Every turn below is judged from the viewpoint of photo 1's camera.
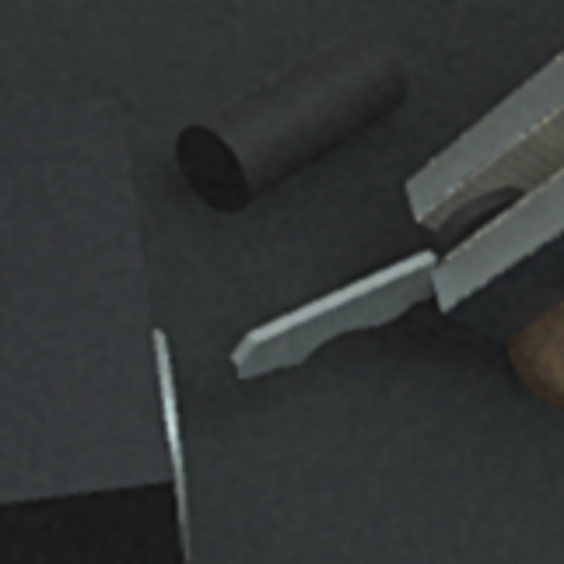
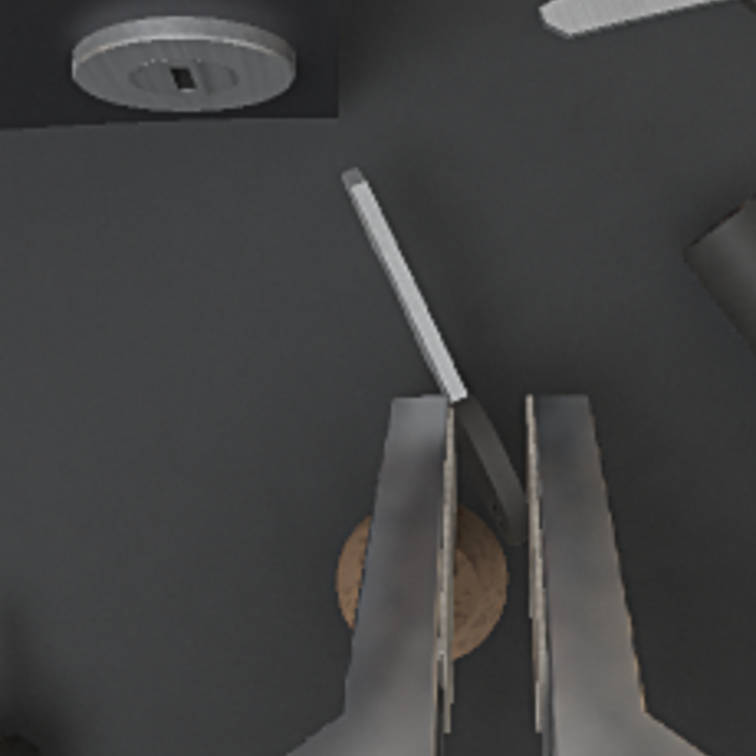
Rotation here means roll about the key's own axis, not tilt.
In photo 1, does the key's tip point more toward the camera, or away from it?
Toward
